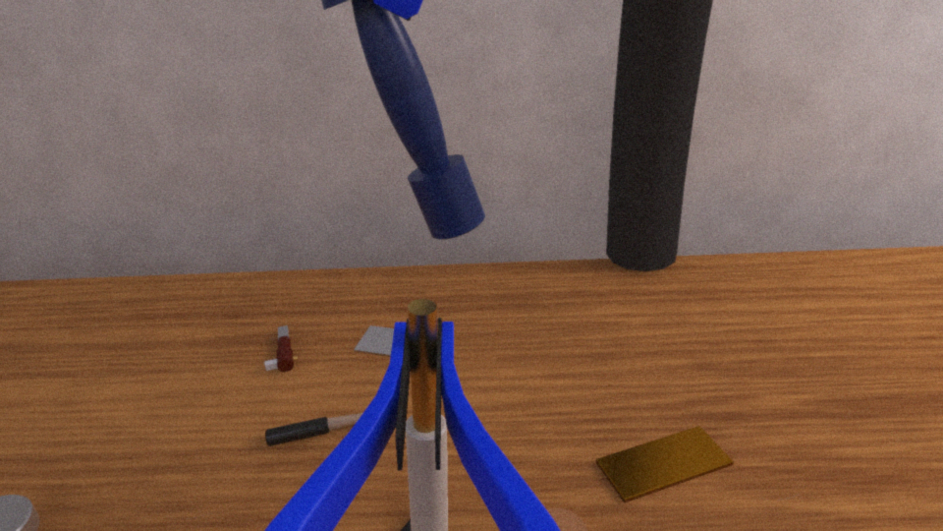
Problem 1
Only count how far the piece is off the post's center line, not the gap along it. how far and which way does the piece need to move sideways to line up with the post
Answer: 9.4 mm left
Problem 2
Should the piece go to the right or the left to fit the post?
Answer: It should go to the left.
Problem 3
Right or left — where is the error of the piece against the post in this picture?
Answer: Right
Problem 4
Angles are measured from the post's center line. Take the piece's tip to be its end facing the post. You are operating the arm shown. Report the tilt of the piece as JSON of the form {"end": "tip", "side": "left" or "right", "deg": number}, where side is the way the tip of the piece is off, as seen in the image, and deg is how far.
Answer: {"end": "tip", "side": "right", "deg": 20}
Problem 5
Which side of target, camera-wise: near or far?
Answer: Far.
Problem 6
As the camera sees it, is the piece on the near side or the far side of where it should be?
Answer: the far side
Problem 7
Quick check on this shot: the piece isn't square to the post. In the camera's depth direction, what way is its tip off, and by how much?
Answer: Toward the camera, 4°
